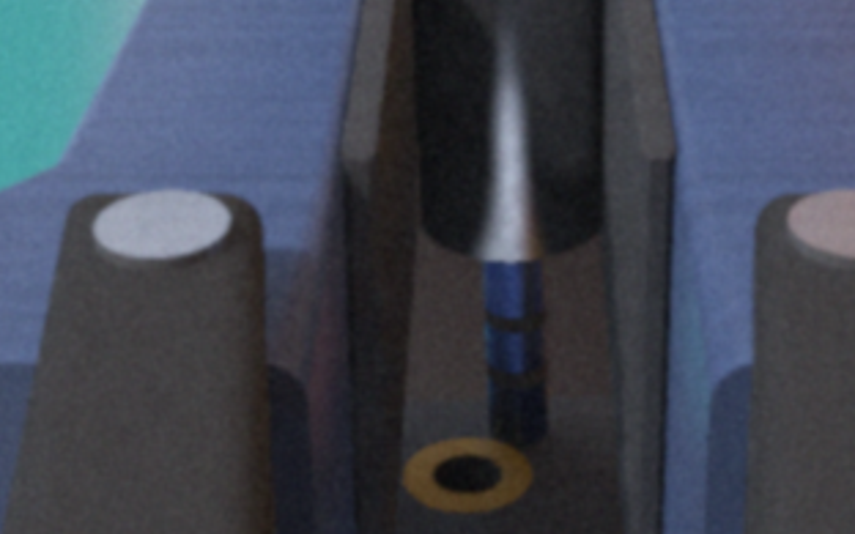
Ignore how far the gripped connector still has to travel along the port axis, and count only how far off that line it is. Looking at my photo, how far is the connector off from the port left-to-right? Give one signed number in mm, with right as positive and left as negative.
+3 mm
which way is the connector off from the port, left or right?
right
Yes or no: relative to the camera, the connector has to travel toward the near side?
Yes
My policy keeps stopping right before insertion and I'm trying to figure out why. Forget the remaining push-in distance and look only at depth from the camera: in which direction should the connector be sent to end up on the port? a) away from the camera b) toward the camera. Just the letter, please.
b
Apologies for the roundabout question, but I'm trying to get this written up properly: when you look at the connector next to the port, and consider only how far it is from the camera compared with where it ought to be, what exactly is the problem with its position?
It's too far from the camera
